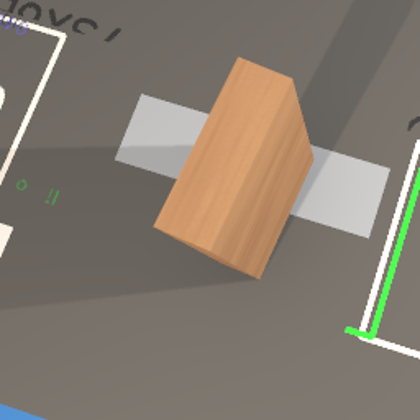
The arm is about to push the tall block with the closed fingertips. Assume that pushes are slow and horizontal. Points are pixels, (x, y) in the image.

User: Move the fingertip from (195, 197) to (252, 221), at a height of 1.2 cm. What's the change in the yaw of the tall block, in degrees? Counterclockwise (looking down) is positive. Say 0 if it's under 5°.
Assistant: 25
